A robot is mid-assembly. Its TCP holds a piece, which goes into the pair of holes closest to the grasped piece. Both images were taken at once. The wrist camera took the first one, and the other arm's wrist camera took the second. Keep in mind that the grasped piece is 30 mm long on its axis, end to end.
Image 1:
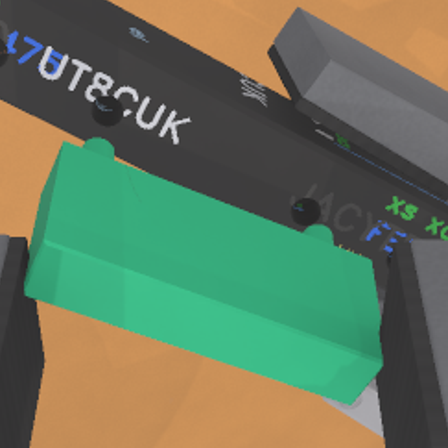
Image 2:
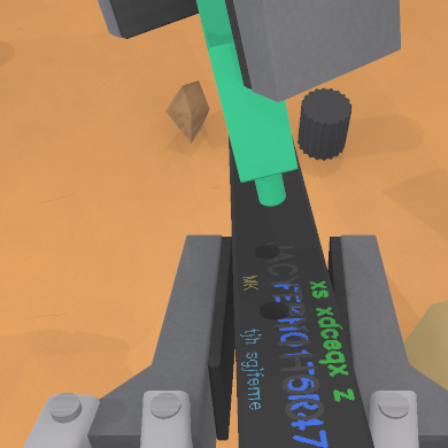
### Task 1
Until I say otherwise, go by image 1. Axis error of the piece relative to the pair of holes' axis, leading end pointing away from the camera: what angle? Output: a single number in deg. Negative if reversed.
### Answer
-10
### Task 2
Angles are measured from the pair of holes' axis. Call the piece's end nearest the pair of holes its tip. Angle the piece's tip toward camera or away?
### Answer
away
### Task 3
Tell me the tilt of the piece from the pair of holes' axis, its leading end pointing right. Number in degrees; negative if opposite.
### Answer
2
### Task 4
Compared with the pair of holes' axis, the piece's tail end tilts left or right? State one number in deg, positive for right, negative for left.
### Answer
-2
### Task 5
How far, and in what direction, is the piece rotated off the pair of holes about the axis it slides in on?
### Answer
4 degrees counterclockwise
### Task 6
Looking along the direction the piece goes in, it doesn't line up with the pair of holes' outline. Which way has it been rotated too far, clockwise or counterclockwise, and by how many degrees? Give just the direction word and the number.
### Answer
counterclockwise 4
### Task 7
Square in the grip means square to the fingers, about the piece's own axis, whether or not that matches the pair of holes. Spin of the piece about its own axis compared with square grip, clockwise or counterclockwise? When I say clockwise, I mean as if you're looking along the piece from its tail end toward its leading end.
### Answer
clockwise
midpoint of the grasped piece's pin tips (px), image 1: (211, 193)
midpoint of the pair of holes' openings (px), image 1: (209, 163)
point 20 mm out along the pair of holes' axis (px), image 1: (212, 221)
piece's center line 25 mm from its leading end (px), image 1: (209, 305)
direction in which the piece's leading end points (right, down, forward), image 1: [0.01, -0.70, 0.72]
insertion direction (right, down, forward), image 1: [-0.03, -0.56, 0.83]
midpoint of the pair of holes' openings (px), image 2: (261, 208)
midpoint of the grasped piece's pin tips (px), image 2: (260, 159)
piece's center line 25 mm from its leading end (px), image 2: (231, 32)
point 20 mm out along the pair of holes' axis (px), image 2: (258, 115)
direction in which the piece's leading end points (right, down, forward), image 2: [0.18, 0.78, 0.60]
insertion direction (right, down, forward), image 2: [0.01, 0.83, 0.55]
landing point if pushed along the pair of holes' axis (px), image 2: (262, 208)
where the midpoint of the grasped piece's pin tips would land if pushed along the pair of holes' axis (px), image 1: (209, 162)
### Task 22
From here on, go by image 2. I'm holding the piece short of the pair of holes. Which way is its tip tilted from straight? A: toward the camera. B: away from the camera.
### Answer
B
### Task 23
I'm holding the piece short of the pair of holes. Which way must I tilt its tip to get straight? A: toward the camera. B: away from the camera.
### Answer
A
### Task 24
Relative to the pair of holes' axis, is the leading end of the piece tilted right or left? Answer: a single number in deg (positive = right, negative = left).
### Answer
10
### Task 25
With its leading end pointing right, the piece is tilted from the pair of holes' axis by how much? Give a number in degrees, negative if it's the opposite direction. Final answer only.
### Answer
10
